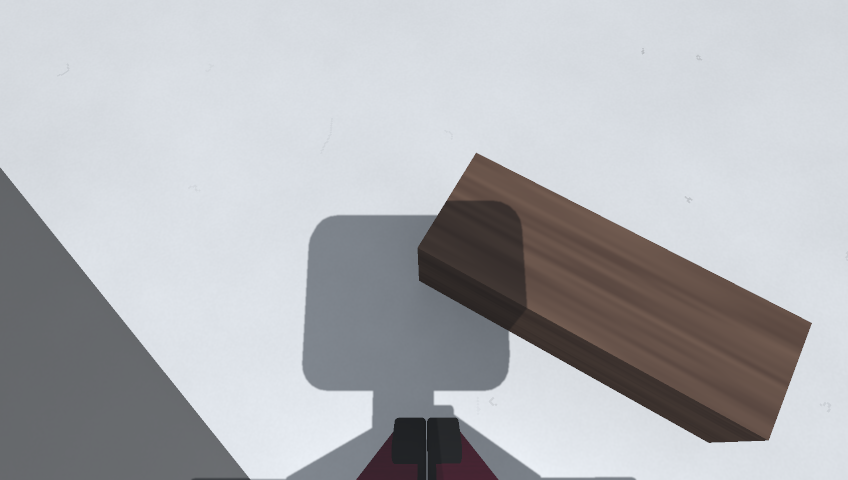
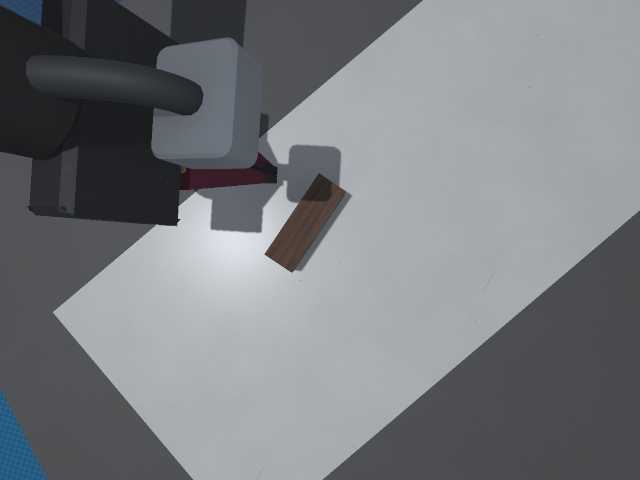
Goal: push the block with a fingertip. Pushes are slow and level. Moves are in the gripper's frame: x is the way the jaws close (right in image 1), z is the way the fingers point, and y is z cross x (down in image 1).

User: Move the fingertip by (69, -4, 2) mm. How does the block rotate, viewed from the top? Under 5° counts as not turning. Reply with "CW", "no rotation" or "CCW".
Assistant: CCW
